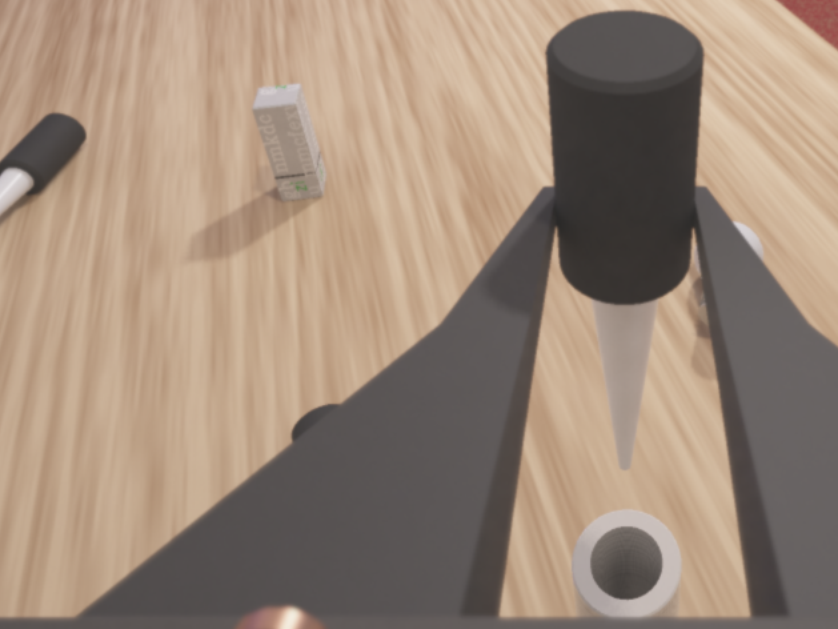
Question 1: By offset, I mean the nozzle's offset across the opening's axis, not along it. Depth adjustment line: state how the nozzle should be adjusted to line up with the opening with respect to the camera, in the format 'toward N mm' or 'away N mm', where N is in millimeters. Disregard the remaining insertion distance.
toward 0.8 mm
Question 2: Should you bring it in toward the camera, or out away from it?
In toward the camera
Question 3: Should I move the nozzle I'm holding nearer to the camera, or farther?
I should move it nearer.
